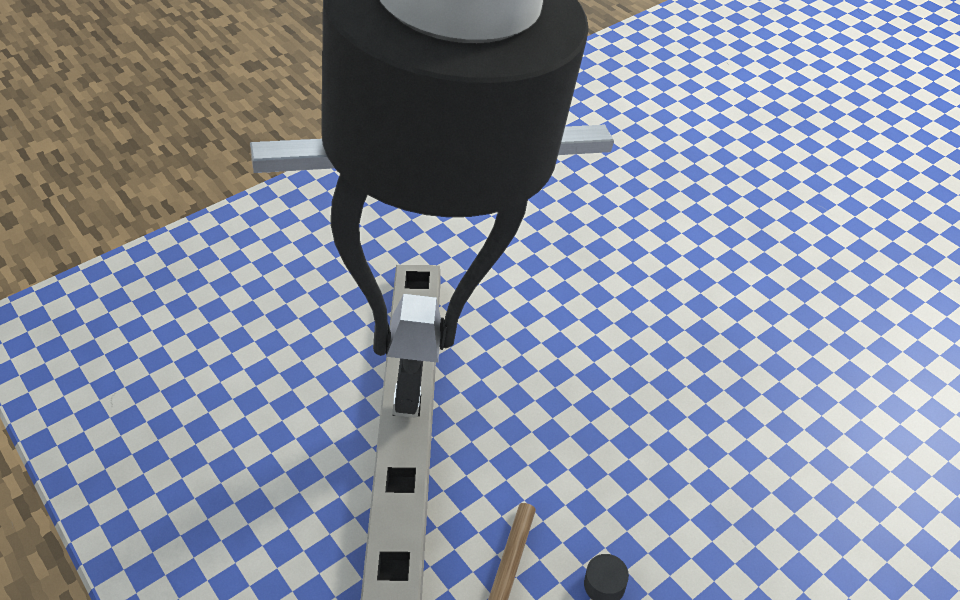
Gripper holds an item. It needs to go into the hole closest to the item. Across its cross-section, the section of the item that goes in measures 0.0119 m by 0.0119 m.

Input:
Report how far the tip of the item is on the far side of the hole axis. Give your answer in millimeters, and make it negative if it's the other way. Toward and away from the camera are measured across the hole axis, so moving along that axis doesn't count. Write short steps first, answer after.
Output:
Tip at [405, 409], hole at [407, 404]
Gap along the axis ≈ 2.4 mm
Pushed straight in, it lands at [405, 412]
Its miss has a component of 7.2 px closer to the camera
Scale that way ≈ 1.72 px/mm
Offset = 7.2 / 1.72 = 4.2 mm
=> -4.2

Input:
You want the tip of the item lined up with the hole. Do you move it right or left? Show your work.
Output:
Tip at [405, 409], hole at [407, 404]
Gap along the axis ≈ 2.4 mm
Pushed straight in, it lands at [405, 412]
Its miss has a component of 1.9 px left
Scale that way ≈ 2.11 px/mm
Offset = 1.9 / 2.11 = 0.9 mm
=> Right

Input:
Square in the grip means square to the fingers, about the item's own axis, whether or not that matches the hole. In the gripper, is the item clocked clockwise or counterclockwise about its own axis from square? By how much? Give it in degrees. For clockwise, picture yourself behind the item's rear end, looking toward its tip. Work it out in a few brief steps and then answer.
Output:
Across its tip, its midline runs from [396, 408] to [414, 410]
Square in the fingers, that would run from [396, 410] to [414, 408]
So it's rolled about 17° clockwise
=> Clockwise, 17 deg

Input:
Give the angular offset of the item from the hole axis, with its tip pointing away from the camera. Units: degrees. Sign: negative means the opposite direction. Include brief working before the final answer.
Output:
Tip at [405, 409]
50 mm back along its center line: [414, 340]
If it were straight, that would be at [398, 342]
The difference has a component of 0.6 px farther from the camera
At about 1.79 px/mm, that's 0.6 / 1.79 = 0.3 mm
Its rear end leans asin(0.3 / 50) = 0° that way
=> 0
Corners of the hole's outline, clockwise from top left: [394, 393], [421, 394], [419, 416], [392, 415]
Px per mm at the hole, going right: 2.1
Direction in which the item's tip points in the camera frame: [-0.13, 0.68, 0.72]
